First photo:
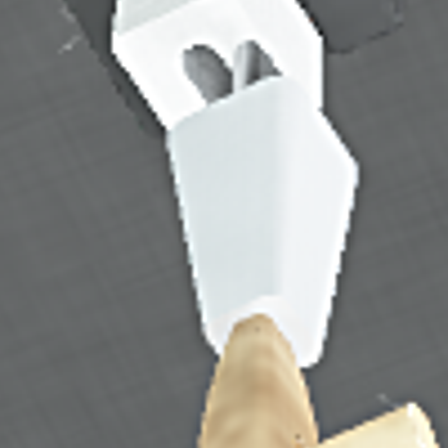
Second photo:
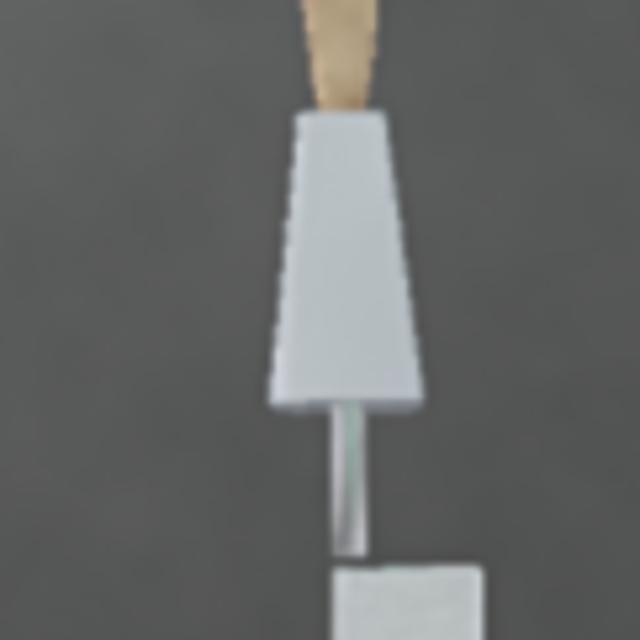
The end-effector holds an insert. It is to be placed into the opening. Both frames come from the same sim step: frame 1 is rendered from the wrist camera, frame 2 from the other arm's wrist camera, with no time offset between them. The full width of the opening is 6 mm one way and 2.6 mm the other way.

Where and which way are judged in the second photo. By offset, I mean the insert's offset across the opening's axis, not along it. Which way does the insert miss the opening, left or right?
left

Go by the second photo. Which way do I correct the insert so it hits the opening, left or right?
right
